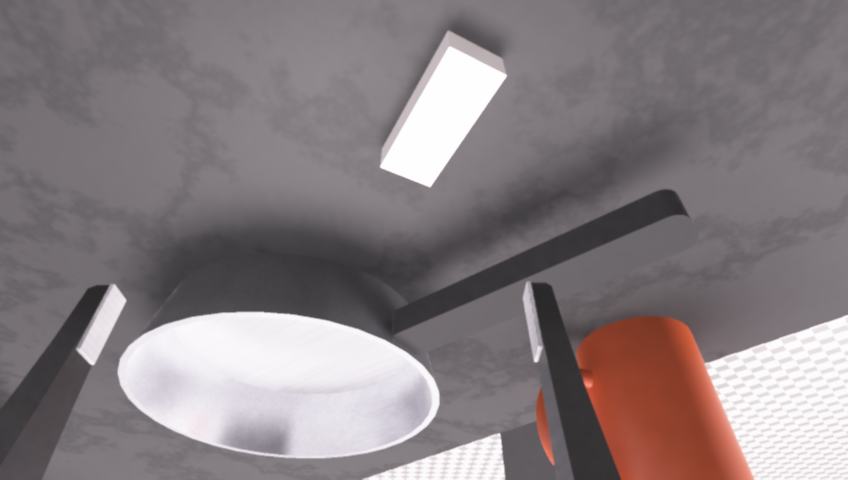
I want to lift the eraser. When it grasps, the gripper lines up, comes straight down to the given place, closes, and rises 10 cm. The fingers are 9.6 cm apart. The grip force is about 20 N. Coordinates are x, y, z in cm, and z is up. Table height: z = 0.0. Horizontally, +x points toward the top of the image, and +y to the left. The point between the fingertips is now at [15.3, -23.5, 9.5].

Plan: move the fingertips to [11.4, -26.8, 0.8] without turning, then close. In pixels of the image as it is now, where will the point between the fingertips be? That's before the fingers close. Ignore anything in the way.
[443, 181]

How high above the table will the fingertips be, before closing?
0.8 cm

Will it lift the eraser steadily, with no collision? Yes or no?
No
